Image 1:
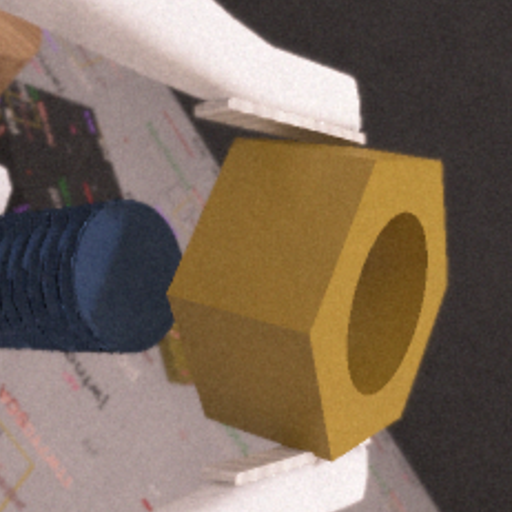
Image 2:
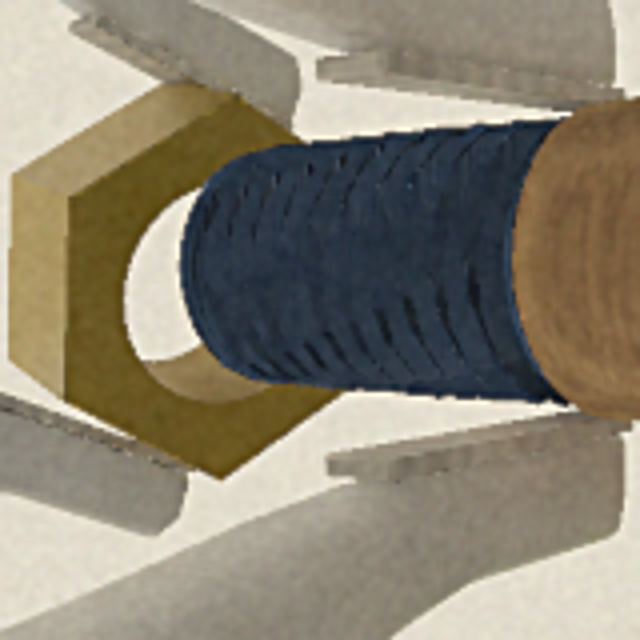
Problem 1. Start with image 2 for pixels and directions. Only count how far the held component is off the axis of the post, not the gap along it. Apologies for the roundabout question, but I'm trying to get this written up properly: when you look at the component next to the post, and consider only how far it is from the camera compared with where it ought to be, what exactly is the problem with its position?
It's too far from the camera
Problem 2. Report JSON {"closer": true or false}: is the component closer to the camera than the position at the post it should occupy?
{"closer": false}
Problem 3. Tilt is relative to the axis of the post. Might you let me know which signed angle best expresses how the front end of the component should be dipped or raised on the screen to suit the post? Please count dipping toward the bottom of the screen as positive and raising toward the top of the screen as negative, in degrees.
-11°
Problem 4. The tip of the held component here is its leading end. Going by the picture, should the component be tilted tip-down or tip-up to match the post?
tip-up
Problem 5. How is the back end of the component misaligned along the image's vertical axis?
Tilted up
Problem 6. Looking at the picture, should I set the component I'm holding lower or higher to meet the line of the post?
higher
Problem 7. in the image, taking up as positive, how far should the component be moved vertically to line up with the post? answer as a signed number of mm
+2.4 mm
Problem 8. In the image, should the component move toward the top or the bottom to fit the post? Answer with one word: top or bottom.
top
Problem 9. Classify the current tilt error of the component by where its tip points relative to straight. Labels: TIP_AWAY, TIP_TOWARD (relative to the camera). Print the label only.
TIP_TOWARD
